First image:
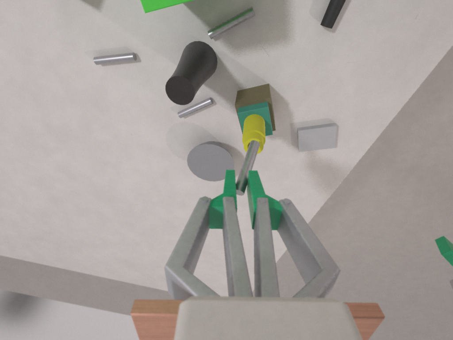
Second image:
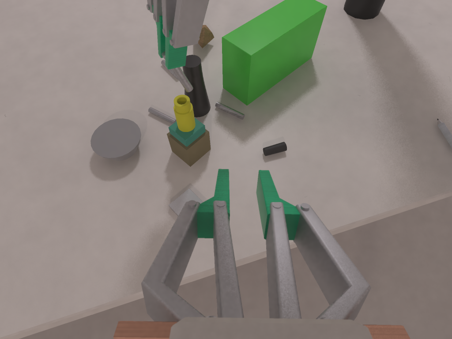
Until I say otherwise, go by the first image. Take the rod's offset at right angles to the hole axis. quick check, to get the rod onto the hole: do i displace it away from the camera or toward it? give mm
away from the camera, 11.5 mm
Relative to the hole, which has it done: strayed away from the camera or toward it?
toward
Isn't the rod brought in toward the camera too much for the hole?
Yes
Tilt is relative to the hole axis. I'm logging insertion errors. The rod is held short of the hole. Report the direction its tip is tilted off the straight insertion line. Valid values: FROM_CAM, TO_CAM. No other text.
TO_CAM
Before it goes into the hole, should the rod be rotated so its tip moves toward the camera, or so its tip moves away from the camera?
It should be rotated so its tip moves away from the camera.
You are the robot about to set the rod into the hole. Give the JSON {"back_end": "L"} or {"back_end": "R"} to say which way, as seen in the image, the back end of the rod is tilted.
{"back_end": "L"}
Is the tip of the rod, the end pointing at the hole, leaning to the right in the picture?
Yes
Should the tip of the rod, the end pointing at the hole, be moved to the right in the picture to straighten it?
No
